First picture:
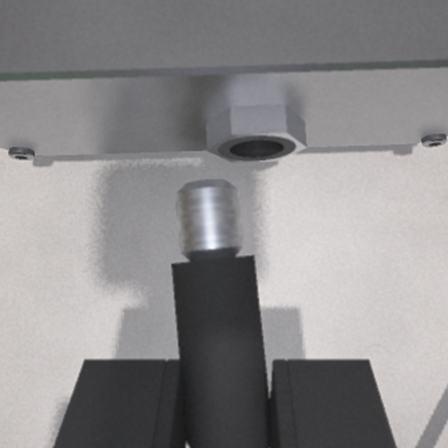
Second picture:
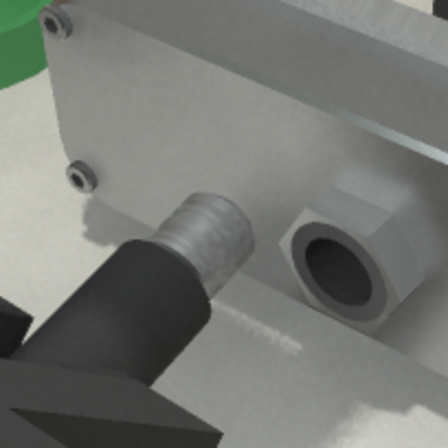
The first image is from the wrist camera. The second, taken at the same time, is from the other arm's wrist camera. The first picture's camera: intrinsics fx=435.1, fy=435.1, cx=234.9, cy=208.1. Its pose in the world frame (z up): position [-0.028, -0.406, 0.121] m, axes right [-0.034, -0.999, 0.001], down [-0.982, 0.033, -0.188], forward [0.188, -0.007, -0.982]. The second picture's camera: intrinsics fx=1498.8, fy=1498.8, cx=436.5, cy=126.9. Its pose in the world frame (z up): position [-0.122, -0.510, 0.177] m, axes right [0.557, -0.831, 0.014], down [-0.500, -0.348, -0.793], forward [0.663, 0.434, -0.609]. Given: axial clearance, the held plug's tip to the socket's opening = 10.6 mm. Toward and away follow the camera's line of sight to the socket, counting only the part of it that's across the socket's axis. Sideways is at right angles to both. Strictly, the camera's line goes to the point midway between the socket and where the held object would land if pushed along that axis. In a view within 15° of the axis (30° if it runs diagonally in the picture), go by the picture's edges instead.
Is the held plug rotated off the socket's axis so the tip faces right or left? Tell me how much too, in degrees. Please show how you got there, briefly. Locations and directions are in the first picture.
Tip at x=205, y=183
30 mm back along its center line: x=221, y=349
If it were straight, that would be at x=209, y=352
The difference has a component of 11.7 px right
At about 5.71 px/mm, that's 11.7 / 5.71 = 2.0 mm
Its tail end leans asin(2.0 / 30) = 4° that way, so its tip points left
So: Left, 4 degrees
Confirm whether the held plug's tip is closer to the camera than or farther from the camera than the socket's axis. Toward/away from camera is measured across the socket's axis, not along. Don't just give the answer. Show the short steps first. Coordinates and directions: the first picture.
The first picture: tip at x=205, y=183, socket at x=256, y=149
The second picture: tip at x=227, y=218, socket at x=338, y=272
Let g be the gap along the axis, d the offset away from the first picture's camera, and s the offset to the right in the first picture
s ≈ -10.5 mm
In the first picture it looks 5.8 mm out along the axis: 0.95 g + 0.32 d + 0.02 s = 5.8
In the second picture it looks -15.8 mm across the axis (down is positive): 0.56 d + 0.83 s = -15.8
Solving: g = 10.6 mm, d = -12.7 mm
So: Closer
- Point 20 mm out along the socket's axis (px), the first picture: x=260, y=240
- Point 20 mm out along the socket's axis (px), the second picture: x=248, y=356
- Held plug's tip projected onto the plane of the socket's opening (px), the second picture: x=275, y=177
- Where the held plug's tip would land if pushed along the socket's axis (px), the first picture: x=204, y=129
